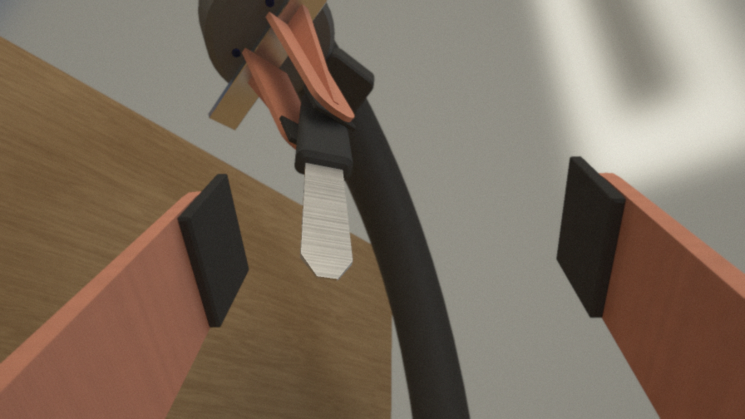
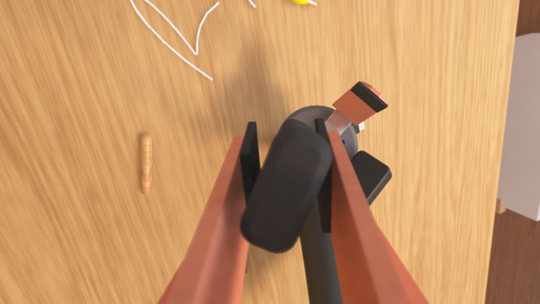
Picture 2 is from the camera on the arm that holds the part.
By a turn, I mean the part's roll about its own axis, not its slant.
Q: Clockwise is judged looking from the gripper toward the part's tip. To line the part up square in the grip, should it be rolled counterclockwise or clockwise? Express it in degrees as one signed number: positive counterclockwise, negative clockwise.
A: +25
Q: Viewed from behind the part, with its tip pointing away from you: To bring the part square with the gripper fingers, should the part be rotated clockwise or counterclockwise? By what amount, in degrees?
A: Counterclockwise, 25 degrees
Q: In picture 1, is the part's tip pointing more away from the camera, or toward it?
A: Toward
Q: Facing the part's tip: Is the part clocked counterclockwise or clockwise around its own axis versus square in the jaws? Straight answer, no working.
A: Counterclockwise
